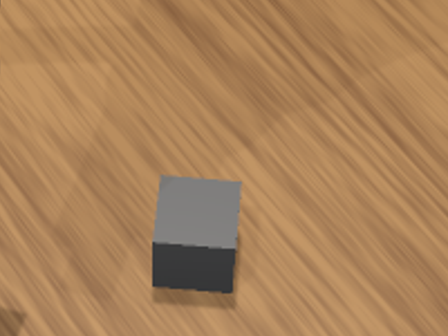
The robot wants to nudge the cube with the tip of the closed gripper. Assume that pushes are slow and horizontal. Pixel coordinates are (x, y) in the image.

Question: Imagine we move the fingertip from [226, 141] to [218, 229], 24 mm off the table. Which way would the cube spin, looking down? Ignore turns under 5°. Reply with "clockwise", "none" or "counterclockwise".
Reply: clockwise

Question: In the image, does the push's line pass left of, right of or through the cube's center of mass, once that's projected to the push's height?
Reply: Right of it

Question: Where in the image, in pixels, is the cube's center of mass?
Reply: [196, 234]
